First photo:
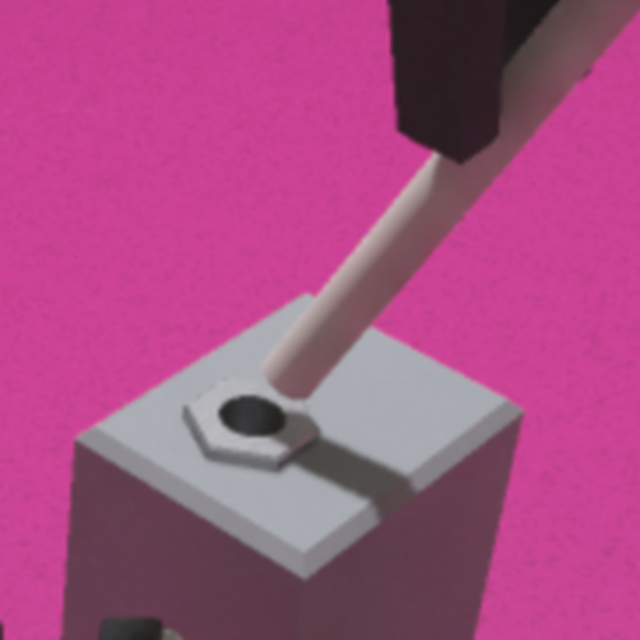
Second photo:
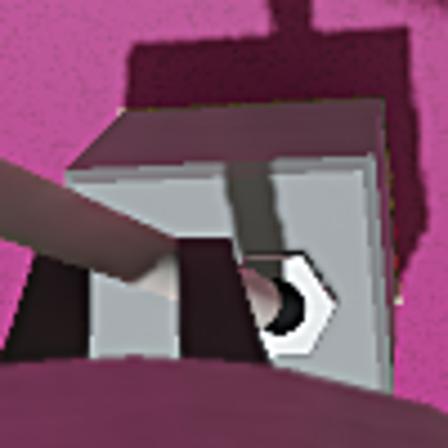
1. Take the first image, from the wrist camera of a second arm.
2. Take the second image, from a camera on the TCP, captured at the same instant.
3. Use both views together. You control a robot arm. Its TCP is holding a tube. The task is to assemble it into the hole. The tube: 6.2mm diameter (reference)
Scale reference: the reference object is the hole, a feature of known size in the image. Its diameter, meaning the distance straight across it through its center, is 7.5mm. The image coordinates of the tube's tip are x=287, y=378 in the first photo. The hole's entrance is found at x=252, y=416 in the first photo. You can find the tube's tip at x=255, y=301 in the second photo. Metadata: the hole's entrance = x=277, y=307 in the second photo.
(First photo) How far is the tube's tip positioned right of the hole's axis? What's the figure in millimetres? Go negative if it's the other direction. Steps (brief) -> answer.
Leading end at x=287, y=378, hole at x=252, y=416
Gap along the axis ≈ 5.4 mm
Pushed straight in, it lands at x=281, y=418
Its miss has a component of 29.5 px right
Scale that way ≈ 9.33 px/mm
Offset = 29.5 / 9.33 = 3.2 mm
Answer: 3.2

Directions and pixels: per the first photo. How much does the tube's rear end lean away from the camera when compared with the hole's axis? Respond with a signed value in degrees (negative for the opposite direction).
-5

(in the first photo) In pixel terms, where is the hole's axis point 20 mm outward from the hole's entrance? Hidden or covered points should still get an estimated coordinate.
x=272, y=261

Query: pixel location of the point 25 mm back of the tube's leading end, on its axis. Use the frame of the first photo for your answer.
x=417, y=223

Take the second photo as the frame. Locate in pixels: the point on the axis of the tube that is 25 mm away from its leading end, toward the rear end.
x=190, y=275

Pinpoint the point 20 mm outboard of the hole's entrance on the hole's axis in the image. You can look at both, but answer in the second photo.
x=262, y=360

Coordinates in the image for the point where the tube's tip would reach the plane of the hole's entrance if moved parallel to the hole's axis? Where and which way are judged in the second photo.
x=260, y=288

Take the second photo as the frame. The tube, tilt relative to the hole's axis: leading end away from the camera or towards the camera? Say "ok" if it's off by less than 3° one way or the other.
away

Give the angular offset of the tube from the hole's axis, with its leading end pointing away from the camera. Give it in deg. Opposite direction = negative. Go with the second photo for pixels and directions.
19

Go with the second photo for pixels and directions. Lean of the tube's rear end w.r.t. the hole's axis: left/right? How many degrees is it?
17° left

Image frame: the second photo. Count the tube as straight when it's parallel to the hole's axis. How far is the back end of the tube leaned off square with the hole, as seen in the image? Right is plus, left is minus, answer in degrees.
-17°

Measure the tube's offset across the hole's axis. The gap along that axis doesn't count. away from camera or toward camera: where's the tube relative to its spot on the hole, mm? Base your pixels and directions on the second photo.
toward camera, 1.6 mm
